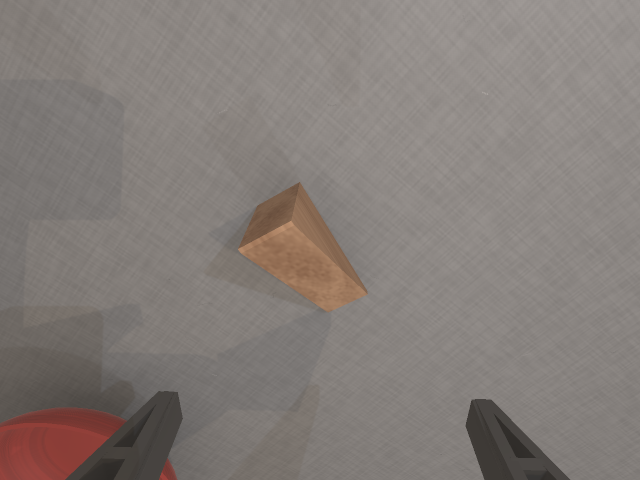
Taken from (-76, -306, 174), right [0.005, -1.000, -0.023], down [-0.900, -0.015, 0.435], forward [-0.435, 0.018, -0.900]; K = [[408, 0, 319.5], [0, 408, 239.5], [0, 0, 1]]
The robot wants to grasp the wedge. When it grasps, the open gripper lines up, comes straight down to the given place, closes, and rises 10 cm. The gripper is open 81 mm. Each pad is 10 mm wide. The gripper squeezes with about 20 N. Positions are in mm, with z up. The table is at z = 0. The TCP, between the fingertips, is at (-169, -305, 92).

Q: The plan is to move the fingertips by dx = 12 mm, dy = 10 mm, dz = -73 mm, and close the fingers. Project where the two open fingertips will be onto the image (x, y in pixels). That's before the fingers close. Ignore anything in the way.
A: (208, 250) and (396, 253)

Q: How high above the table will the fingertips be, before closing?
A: 19 mm

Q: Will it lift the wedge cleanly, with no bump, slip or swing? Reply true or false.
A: true
